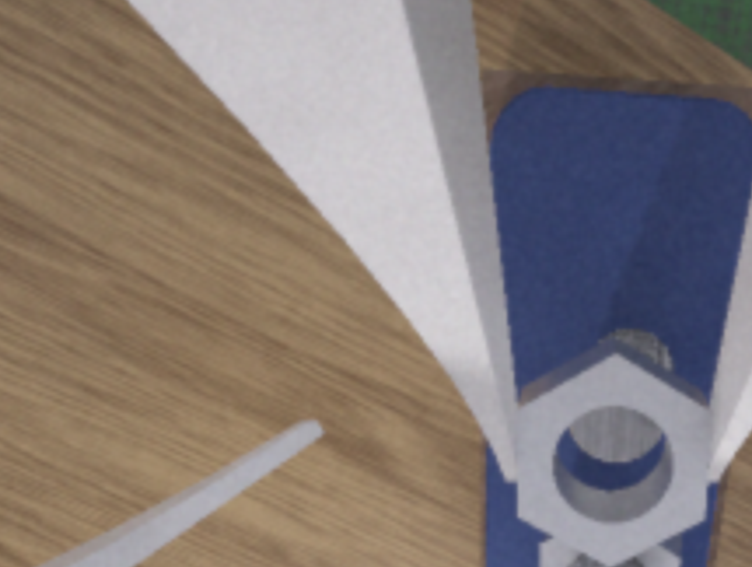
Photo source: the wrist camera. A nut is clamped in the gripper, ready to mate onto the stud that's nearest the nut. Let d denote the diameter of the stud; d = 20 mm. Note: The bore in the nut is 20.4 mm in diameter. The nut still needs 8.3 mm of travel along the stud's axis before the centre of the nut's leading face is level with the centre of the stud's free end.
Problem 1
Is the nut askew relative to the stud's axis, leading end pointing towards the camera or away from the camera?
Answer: away

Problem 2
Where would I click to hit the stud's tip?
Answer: (615,415)

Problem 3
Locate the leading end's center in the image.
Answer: (610,438)

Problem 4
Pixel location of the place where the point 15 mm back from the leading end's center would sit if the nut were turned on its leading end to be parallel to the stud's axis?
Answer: (600,466)

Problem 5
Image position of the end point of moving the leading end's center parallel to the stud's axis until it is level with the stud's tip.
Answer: (615,424)

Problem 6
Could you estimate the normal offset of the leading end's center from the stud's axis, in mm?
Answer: 1.9 mm
